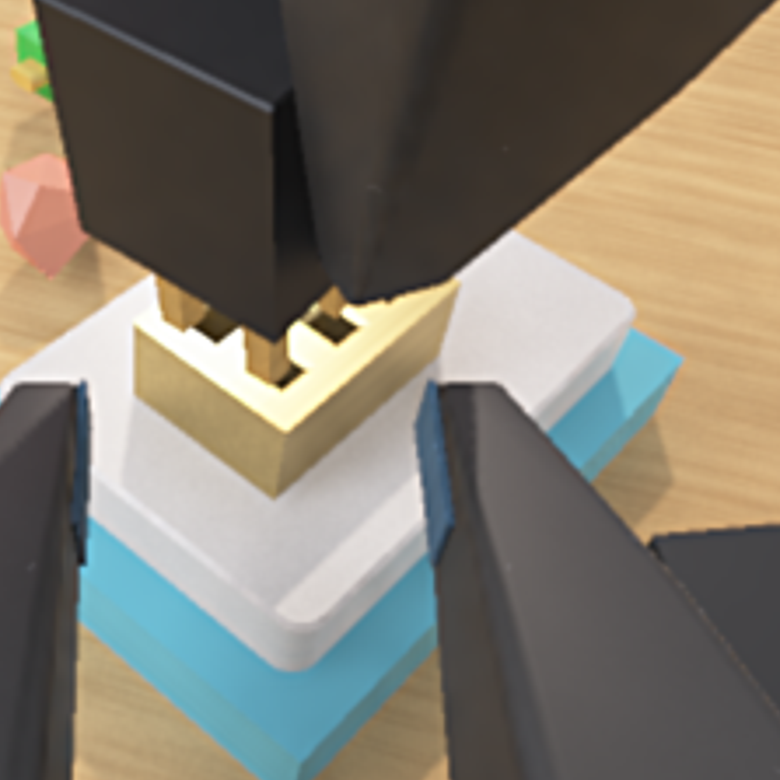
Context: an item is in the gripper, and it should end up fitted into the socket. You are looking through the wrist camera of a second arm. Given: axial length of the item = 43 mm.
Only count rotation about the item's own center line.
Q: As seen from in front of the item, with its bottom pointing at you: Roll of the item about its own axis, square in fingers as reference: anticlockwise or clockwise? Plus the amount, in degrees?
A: 29° clockwise

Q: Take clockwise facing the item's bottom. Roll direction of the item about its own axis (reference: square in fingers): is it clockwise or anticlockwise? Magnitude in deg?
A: 29° clockwise
